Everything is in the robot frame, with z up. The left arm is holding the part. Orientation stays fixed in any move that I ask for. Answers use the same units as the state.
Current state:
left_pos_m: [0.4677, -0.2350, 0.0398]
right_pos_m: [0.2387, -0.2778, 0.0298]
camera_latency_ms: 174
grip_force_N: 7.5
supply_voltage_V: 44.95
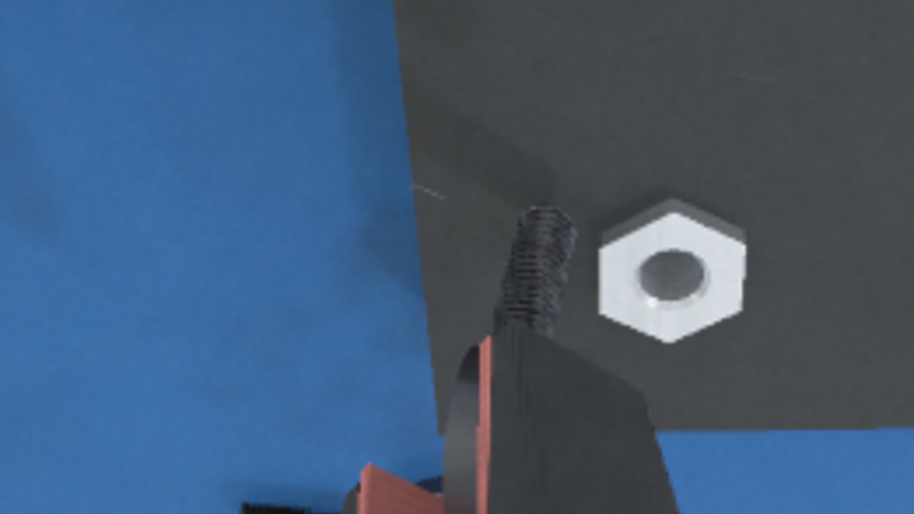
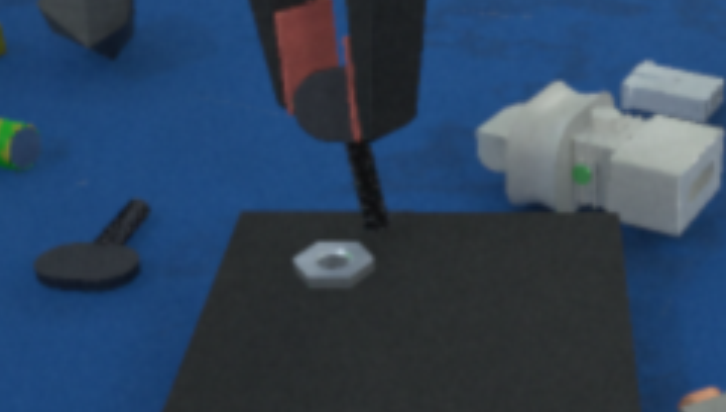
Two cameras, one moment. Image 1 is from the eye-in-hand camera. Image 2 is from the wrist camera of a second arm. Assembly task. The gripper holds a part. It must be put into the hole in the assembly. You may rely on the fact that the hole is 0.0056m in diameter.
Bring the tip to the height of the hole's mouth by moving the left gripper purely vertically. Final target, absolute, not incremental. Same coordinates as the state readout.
[0.4677, -0.2350, 0.0391]
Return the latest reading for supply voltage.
44.95 V
